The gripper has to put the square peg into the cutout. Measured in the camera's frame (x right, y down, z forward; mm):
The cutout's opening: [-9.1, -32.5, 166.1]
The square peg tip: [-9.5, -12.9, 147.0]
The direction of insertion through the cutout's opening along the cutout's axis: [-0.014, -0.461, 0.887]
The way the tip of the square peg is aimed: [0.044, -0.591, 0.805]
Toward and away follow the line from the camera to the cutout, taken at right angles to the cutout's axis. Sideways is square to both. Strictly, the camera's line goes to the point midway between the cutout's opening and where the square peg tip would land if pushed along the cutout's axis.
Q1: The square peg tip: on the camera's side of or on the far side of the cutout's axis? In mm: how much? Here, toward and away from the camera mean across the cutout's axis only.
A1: 8.6 mm to the far side
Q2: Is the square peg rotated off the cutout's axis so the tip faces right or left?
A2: right
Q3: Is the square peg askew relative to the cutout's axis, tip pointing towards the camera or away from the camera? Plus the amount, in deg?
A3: 9.2 deg towards
